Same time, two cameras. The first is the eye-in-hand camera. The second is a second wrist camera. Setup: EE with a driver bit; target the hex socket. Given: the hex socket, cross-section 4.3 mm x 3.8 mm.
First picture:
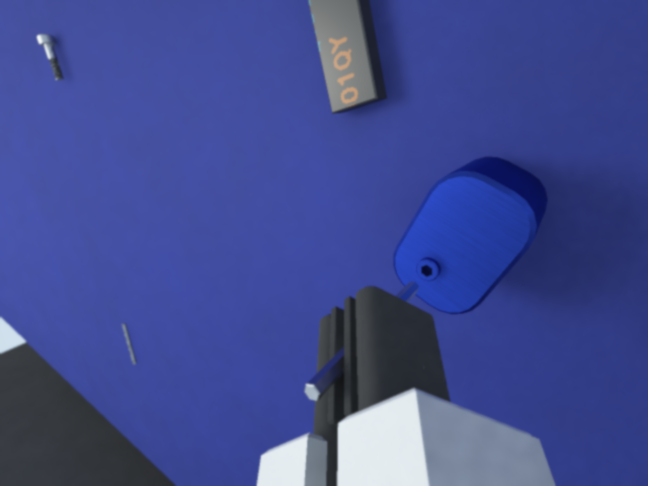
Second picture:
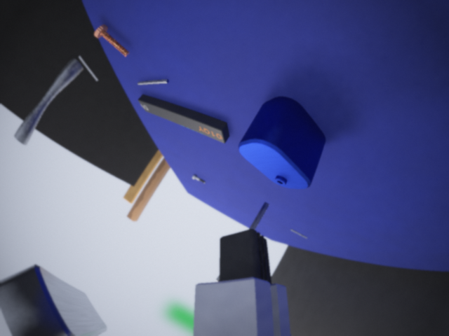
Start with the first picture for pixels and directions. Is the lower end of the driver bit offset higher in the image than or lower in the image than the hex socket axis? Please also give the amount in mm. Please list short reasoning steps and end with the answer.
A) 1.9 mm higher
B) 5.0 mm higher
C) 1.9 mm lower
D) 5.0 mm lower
Tip at [413, 286], hex socket at [426, 270]
Gap along the axis ≈ 15.3 mm
Pushed straight in, it lands at [432, 266]
Its miss has a component of 5.4 px toward the top of the picture
Scale that way ≈ 2.84 px/mm
Offset = 5.4 / 2.84 = 1.9 mm
Final answer: A
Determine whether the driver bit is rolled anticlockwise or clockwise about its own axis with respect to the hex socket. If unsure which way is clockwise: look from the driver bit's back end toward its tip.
Clockwise
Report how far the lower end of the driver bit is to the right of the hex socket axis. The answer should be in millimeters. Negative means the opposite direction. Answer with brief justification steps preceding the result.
Tip at [413, 286], hex socket at [426, 270]
Gap along the axis ≈ 15.3 mm
Pushed straight in, it lands at [432, 266]
Its miss has a component of 4.8 px to the right
Scale that way ≈ 3.19 px/mm
Offset = 4.8 / 3.19 = 1.5 mm
Final answer: +1.5
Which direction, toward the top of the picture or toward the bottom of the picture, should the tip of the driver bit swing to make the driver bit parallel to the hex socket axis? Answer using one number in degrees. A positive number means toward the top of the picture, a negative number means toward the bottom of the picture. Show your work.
Tip at [413, 286]
50 mm back along its center line: [312, 391]
If it were straight, that would be at [307, 400]
The difference has a component of 11.2 px toward the top of the picture
At about 4.33 px/mm, that's 11.2 / 4.33 = 2.6 mm
Its back end leans asin(2.6 / 50) = 3° that way, so its tip points toward the bottom of the picture
Final answer: +3
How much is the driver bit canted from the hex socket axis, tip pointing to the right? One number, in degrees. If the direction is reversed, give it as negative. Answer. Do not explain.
-1
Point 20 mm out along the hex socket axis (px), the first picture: [401, 297]
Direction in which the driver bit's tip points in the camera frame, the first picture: [0.56, -0.26, 0.79]
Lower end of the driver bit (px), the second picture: [267, 203]
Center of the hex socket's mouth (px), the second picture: [280, 182]
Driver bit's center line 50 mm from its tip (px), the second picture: [218, 280]
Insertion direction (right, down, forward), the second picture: [0.49, -0.82, 0.28]
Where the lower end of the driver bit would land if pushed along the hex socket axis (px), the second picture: [278, 180]
